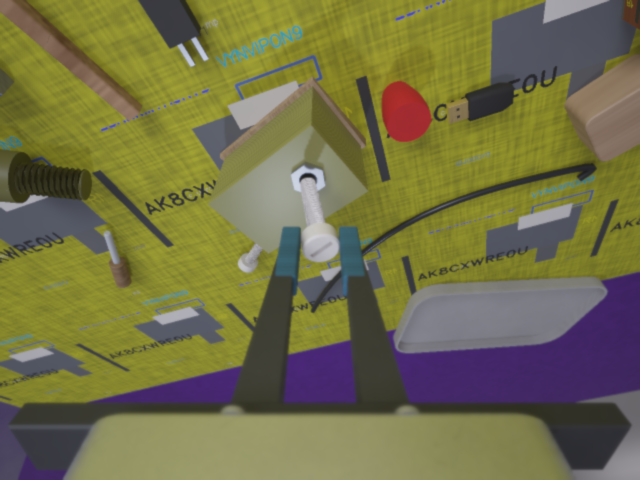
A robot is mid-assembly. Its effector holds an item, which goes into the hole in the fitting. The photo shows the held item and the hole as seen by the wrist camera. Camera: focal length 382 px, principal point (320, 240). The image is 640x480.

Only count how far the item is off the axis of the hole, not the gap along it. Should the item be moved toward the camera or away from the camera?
away from the camera
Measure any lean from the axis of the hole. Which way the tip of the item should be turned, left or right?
It should be turned to the right.
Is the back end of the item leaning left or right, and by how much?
Right, 8.1°
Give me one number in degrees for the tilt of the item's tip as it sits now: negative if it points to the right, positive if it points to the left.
+8.1°
